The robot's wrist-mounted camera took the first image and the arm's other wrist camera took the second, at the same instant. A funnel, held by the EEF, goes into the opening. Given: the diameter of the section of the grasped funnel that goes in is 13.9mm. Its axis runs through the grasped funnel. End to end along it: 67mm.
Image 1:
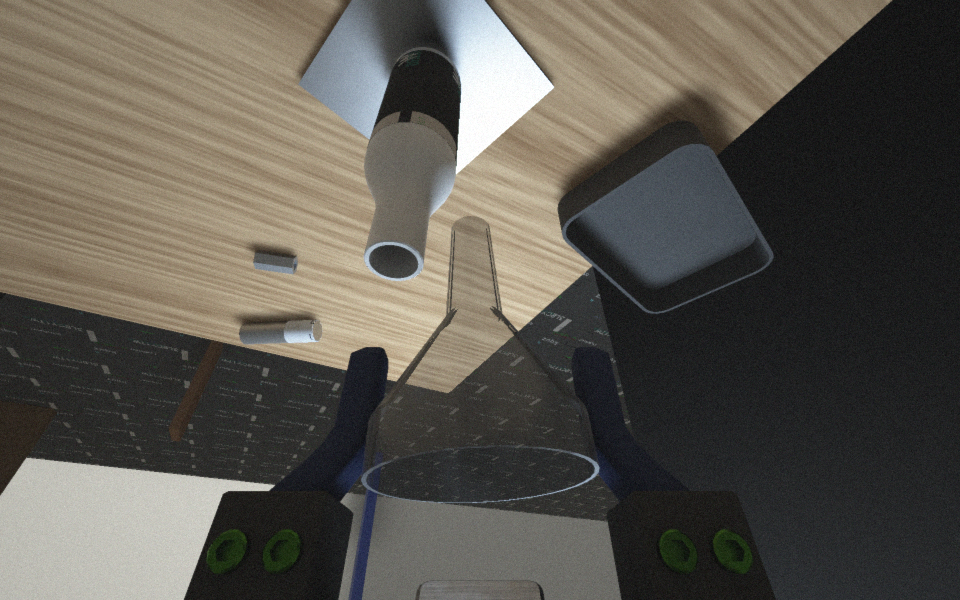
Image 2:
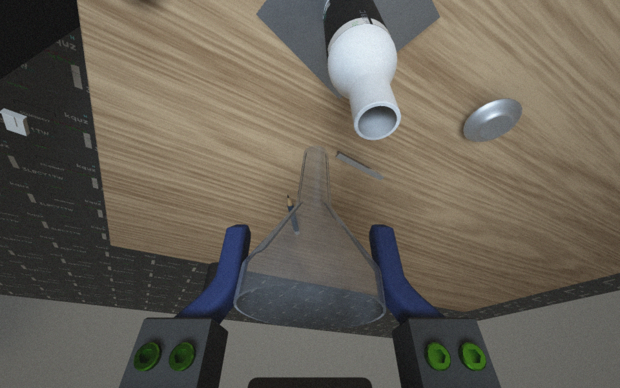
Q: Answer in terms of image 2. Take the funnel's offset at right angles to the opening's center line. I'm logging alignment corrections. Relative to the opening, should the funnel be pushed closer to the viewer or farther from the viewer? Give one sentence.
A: It should be pushed closer to the viewer.
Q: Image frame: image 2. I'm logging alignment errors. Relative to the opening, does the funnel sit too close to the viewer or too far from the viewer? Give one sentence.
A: It sits too far from the viewer.
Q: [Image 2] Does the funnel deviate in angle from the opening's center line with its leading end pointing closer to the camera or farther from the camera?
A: Farther
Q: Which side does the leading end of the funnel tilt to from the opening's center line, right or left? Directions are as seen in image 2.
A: Right
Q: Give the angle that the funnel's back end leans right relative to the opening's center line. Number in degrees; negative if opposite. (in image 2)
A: -2
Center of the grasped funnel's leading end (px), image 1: (470, 230)
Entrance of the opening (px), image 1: (393, 262)
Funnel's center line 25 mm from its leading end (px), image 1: (473, 300)
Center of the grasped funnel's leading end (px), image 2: (315, 154)
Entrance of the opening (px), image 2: (377, 122)
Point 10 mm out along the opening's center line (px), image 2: (381, 138)
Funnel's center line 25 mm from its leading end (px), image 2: (313, 197)
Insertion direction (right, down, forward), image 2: [0.00, -0.78, 0.62]
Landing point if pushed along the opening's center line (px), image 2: (315, 151)
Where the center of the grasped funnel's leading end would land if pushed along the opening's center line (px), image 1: (470, 225)
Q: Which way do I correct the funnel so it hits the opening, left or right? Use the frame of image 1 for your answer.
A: left
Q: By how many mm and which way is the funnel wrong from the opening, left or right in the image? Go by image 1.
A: 21.9 mm right
